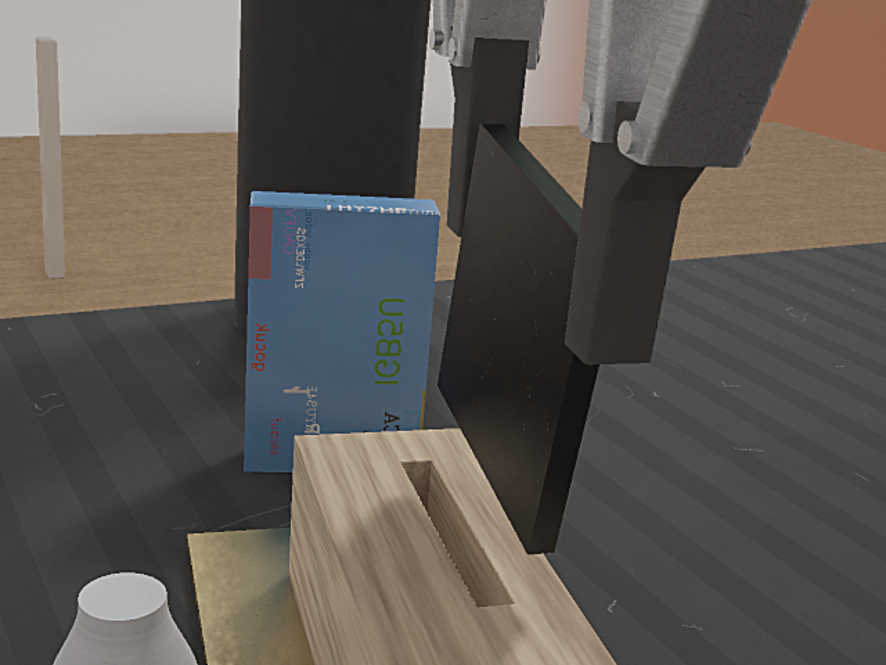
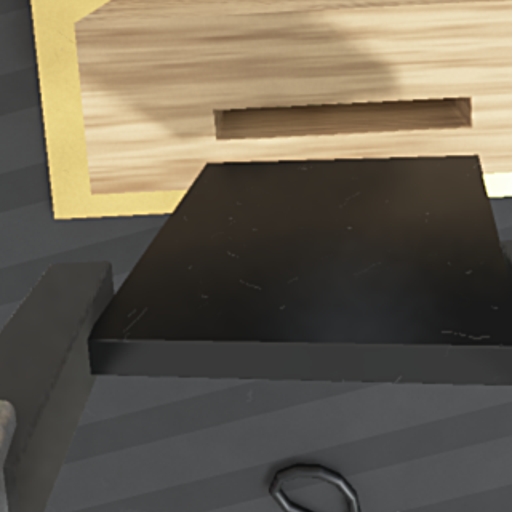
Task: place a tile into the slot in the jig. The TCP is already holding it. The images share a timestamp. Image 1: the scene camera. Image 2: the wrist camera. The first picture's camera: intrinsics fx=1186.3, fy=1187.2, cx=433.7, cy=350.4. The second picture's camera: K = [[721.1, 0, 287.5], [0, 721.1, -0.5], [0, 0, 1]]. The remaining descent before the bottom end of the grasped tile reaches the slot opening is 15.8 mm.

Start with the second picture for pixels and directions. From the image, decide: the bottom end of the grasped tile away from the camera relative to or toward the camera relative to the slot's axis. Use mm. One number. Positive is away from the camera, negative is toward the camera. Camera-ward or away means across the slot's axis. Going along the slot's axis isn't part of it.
6

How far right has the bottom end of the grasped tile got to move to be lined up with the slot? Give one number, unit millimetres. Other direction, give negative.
3

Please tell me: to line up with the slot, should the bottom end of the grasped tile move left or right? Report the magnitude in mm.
right, 3 mm

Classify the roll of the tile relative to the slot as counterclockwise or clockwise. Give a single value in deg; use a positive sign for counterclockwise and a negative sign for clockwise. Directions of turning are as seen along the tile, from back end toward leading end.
2

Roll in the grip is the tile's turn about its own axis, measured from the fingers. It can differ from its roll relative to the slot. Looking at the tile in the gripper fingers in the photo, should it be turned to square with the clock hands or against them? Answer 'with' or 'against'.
with

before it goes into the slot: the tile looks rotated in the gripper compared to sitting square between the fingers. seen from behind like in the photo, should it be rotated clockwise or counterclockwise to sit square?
clockwise

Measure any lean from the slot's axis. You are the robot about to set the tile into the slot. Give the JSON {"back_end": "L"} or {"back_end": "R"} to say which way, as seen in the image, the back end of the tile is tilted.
{"back_end": "L"}

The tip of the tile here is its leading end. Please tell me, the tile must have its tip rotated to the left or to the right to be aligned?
To the left.
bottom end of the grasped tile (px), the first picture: [490, 462]
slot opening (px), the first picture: [452, 525]
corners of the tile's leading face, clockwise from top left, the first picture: [437, 386], [459, 385], [554, 553], [527, 555]
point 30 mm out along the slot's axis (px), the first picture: [464, 396]
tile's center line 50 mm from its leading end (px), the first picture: [532, 246]
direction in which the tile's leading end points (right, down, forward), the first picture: [-0.14, 0.86, 0.50]
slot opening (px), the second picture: [342, 118]
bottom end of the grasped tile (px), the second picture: [339, 170]
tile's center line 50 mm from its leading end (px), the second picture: [307, 305]
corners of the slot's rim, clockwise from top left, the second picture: [213, 110], [470, 96], [471, 127], [215, 140]
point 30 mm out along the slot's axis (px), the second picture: [354, 167]
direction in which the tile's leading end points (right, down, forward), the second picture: [0.16, -0.17, 0.97]
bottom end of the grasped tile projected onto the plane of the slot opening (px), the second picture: [334, 144]
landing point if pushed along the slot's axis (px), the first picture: [483, 528]
